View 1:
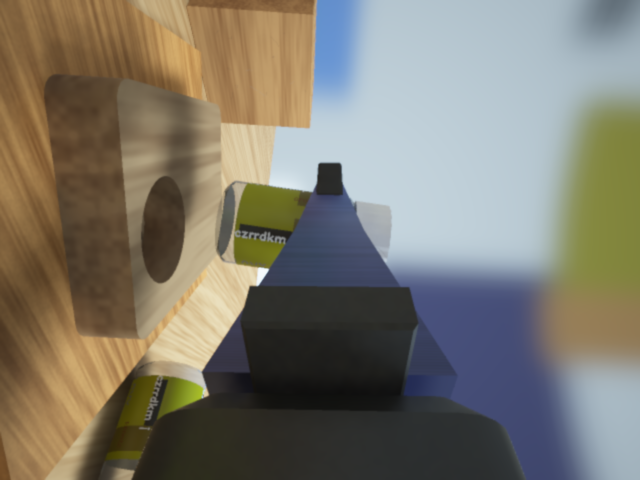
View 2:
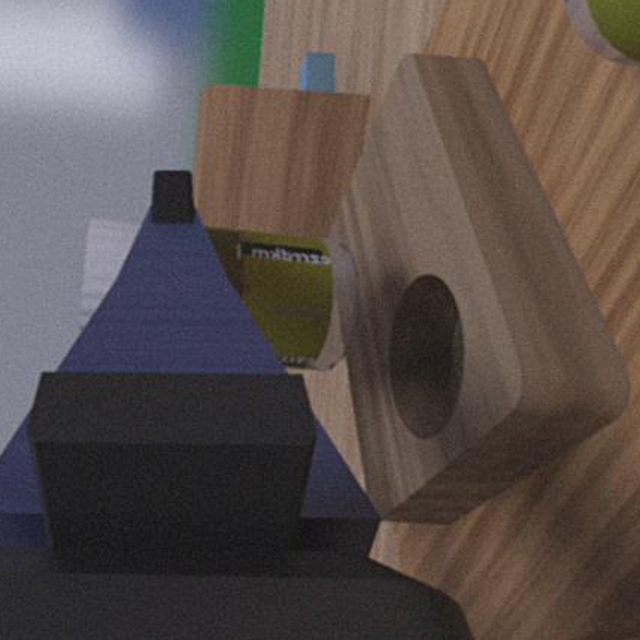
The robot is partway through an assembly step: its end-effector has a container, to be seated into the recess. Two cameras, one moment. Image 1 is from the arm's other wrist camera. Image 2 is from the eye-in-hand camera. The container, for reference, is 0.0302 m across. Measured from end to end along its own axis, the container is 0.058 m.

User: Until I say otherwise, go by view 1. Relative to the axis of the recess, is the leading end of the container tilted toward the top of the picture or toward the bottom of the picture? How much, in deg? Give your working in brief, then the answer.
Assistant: Leading end at (225, 220)
50 mm back along its center line: (361, 241)
If it were straight, that would be at (362, 228)
The difference has a component of 12.4 px toward the bottom of the picture
At about 2.72 px/mm, that's 12.4 / 2.72 = 4.6 mm
Its back end leans asin(4.6 / 50) = 5° that way, so its leading end points toward the top of the picture
=> 5° up
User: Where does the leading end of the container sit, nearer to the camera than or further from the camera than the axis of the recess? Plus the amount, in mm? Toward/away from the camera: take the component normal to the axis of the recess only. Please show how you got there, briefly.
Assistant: View 1: leading end at (225, 220), recess at (166, 230)
View 2: leading end at (335, 306), recess at (421, 355)
Let g be the gap along the axis, d the offset away from view 1's camera, and s the offset downward in view 1
s ≈ -4.4 mm
In view 1 it looks 19.9 mm out along the axis: 0.93 g + 0.37 d + 0.01 s = 19.9
In view 2 it looks -10.0 mm across the axis (down is positive): -0.96 d - 0.29 s = -10.0
Solving: g = 16.8 mm, d = 11.7 mm
=> 11.7 mm further
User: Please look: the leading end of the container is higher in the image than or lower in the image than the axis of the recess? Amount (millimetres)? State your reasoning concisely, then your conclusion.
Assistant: Leading end at (225, 220), recess at (166, 230)
Gap along the axis ≈ 16.7 mm
Pushed straight in, it lands at (179, 218)
Its miss has a component of 12.6 px toward the top of the picture
Scale that way ≈ 2.87 px/mm
Offset = 12.6 / 2.87 = 4.4 mm
=> 4.4 mm higher
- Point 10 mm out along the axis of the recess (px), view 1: (196, 231)
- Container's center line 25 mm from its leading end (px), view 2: (229, 296)
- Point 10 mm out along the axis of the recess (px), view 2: (375, 352)
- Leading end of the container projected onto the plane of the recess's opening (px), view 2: (408, 311)
